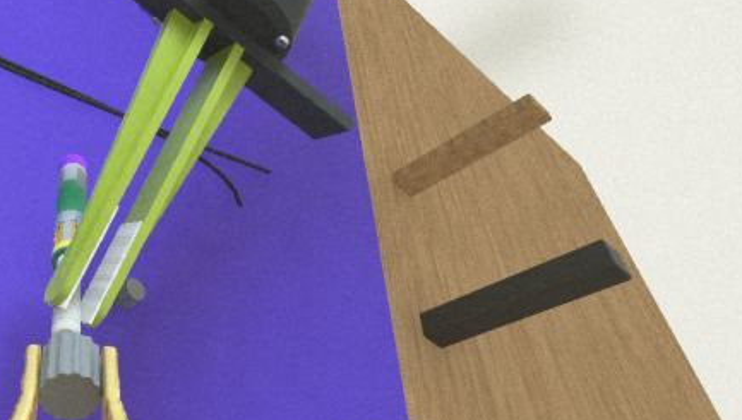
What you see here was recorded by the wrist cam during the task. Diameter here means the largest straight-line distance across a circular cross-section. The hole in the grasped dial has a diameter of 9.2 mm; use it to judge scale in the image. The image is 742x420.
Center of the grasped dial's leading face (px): (71, 355)
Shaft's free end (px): (65, 337)
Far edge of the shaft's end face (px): (65, 346)
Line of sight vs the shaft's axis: 39°
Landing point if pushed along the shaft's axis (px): (72, 297)
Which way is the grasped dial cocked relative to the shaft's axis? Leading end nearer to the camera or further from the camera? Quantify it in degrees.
0°
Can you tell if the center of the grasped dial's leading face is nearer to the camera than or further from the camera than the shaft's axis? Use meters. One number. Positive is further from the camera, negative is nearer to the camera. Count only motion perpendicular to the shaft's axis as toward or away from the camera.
-0.015
